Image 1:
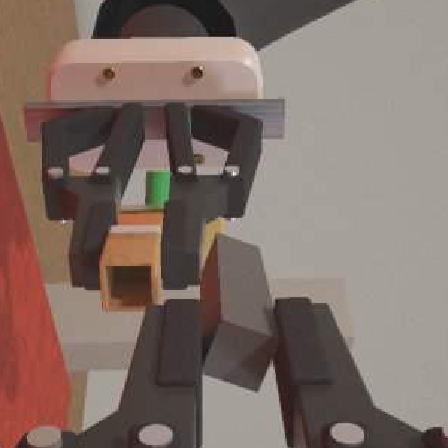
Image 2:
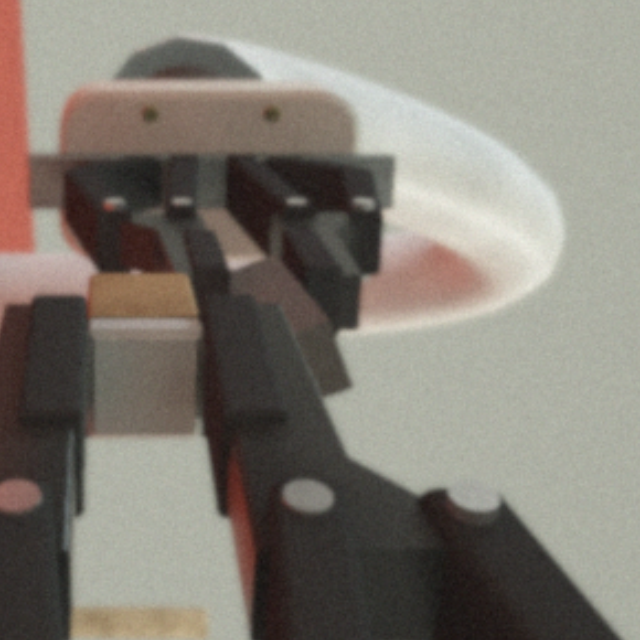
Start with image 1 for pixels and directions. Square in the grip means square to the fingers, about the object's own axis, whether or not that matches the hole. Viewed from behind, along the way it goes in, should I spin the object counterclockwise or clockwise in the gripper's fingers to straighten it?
counterclockwise

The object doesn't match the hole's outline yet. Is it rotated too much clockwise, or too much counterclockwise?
It's rotated too much clockwise.

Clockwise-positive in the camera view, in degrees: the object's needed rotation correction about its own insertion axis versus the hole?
-21°

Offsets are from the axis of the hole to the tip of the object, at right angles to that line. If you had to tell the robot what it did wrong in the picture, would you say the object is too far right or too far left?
I'd say it's too far right.

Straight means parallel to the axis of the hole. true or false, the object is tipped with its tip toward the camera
false

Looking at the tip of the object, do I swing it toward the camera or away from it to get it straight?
Toward

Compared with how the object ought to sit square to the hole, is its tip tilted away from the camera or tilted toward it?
Away from the camera

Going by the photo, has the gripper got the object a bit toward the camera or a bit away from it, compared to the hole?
A bit toward the camera, 10.9 mm.

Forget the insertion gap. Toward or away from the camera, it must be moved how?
Away from the camera

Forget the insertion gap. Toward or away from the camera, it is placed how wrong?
Too much toward the camera
